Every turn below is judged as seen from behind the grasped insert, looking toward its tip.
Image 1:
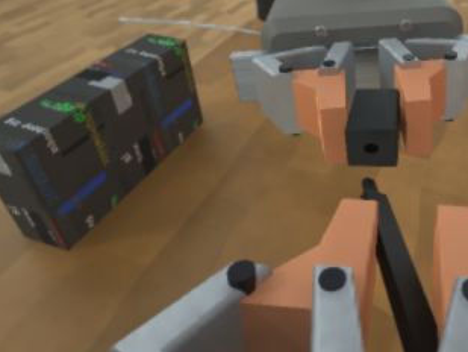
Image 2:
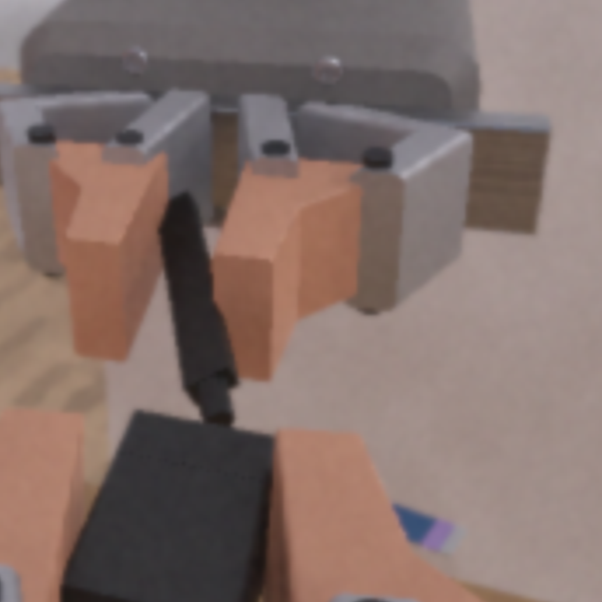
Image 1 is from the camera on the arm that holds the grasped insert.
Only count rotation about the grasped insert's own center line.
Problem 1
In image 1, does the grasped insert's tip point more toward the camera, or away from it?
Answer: away
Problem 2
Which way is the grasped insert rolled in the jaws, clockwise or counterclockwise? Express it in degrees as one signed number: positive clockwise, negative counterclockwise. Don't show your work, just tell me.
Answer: 27
